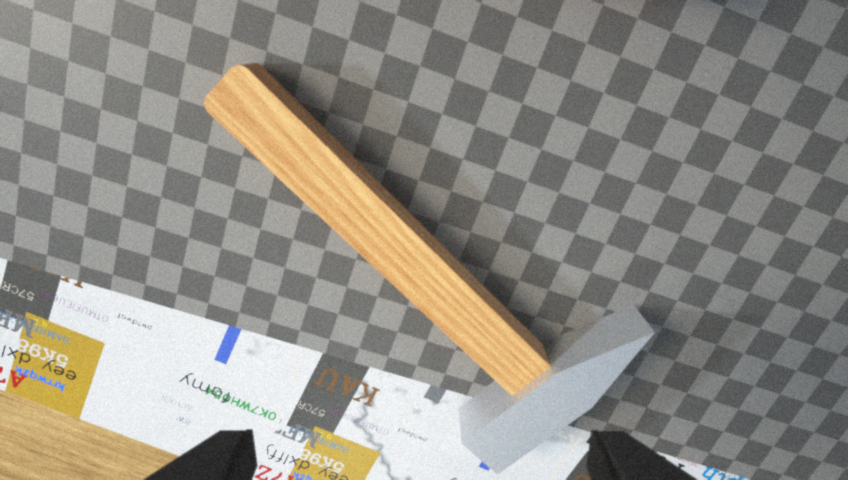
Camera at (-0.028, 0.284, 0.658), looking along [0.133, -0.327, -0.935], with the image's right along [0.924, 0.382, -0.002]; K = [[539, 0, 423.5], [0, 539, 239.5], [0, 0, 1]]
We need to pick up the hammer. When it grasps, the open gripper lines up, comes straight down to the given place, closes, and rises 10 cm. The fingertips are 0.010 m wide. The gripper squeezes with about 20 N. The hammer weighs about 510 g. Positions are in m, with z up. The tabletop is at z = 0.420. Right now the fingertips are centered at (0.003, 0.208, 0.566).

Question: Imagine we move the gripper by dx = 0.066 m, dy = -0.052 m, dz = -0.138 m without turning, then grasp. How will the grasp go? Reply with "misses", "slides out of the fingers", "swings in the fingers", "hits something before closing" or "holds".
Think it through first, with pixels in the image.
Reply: Open fingertips: (434, 367) and (575, 367)
Their height above the table: 0.007 m
Way in: a finger hits the hammer at (588, 400).
Answer: hits something before closing

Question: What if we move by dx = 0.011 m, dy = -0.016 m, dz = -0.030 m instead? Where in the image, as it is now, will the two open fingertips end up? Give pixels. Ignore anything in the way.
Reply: (309, 424) and (564, 425)

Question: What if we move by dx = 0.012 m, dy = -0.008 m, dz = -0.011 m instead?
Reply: (309, 453) and (603, 454)

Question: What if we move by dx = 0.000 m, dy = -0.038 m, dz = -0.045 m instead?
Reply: (263, 435) and (489, 435)

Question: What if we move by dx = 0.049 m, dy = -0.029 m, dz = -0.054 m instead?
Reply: (420, 440) and (630, 441)

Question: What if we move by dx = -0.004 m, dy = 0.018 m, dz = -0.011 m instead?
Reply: (275, 344) and (597, 345)

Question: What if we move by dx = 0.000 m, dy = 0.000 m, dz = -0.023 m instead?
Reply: (282, 383) and (562, 383)
